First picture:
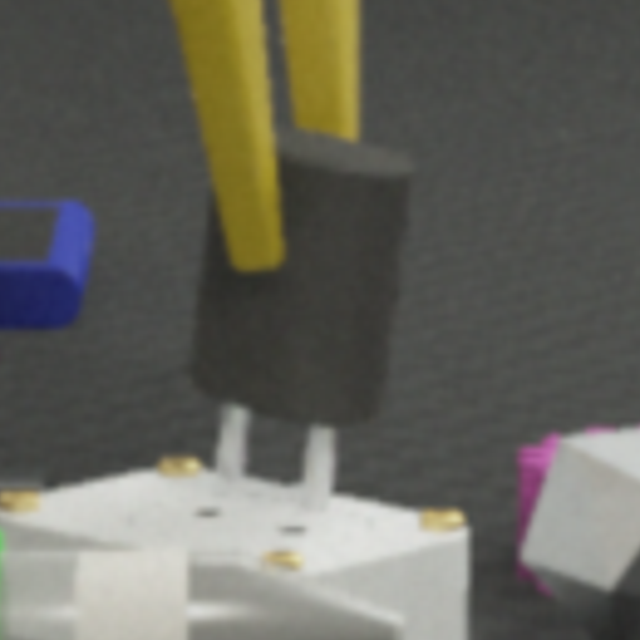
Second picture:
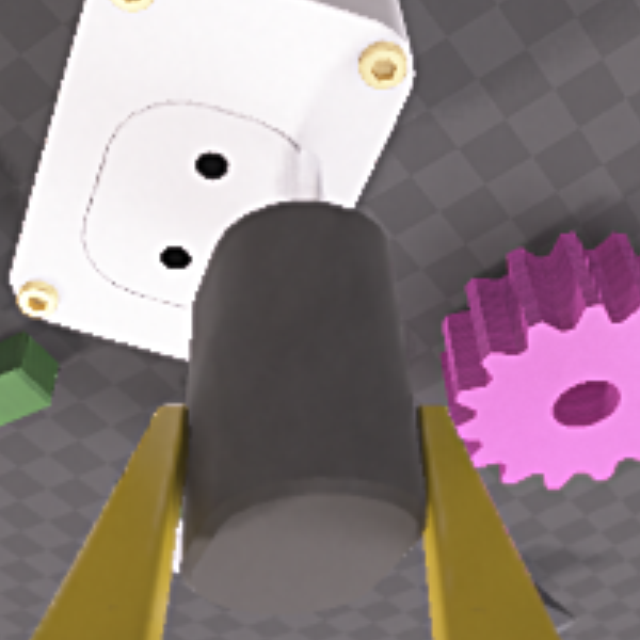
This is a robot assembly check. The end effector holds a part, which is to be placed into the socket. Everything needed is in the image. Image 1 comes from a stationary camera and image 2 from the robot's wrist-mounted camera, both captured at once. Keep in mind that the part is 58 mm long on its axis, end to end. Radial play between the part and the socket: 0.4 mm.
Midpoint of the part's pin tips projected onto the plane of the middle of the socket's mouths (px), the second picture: (284, 199)
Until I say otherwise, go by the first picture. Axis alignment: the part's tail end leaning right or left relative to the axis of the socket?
Right
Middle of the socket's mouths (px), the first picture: (250, 521)
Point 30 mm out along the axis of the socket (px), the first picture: (249, 337)
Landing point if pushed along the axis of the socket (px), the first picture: (271, 502)
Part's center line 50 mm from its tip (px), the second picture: (298, 500)
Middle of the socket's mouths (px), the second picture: (193, 213)
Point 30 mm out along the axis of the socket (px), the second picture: (176, 352)
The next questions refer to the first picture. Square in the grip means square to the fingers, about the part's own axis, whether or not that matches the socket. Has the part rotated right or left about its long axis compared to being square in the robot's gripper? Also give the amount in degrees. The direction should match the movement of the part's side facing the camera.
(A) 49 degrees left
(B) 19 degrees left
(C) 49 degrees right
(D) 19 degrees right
B
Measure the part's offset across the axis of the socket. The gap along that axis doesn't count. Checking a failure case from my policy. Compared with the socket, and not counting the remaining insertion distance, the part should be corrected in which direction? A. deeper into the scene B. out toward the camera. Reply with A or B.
B
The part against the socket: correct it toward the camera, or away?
toward the camera
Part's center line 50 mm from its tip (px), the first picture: (310, 193)
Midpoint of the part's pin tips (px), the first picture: (271, 493)
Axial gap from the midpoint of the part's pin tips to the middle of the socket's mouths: 1 mm
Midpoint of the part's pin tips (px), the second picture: (285, 205)
